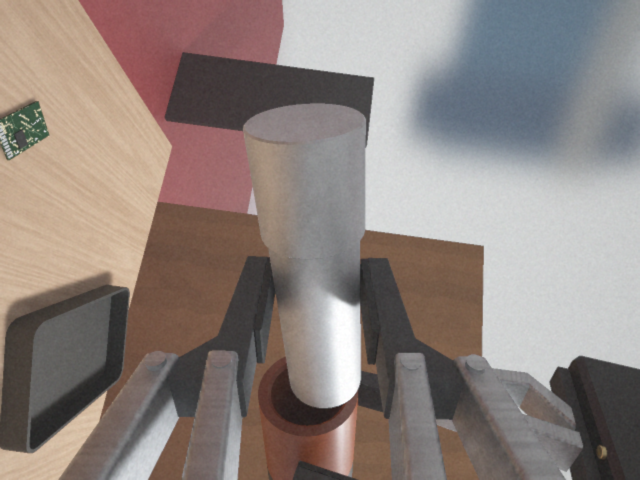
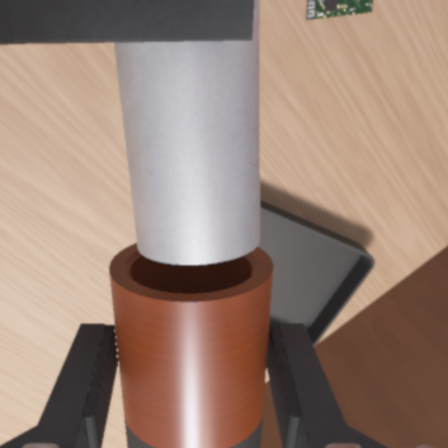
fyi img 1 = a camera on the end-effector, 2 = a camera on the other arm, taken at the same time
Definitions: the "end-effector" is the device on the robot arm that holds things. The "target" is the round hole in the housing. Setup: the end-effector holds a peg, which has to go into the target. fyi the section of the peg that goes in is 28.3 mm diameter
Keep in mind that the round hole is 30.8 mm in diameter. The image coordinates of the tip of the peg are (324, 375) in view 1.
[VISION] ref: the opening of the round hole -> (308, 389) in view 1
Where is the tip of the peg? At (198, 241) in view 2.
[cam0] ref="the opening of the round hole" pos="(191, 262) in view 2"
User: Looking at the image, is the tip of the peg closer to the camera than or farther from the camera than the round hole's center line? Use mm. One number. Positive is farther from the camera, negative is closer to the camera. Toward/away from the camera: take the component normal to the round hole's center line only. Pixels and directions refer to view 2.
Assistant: -7
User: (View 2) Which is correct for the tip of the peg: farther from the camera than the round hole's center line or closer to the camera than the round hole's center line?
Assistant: closer
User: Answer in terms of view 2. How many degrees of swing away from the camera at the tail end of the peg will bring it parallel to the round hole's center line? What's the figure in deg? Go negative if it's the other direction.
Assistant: -3
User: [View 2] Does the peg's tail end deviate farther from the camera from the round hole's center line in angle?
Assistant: yes
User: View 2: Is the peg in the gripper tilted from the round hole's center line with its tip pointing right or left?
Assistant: right
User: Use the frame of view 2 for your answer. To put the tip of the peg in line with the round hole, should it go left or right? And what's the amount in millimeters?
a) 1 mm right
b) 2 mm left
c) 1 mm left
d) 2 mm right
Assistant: b
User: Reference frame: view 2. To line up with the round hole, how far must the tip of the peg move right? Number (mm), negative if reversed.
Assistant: -2
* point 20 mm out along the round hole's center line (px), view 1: (307, 355)
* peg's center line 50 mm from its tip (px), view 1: (317, 279)
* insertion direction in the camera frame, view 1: [0.00, 0.85, 0.53]
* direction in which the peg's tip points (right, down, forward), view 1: [0.06, 0.83, 0.56]
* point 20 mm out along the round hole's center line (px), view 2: (189, 183)
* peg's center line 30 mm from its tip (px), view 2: (190, 102)
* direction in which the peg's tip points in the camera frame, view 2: [0.06, 0.89, 0.45]
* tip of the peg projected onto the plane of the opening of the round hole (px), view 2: (198, 274)
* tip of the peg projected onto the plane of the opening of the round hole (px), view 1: (324, 389)
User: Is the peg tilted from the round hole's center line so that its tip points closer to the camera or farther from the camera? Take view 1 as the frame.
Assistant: farther
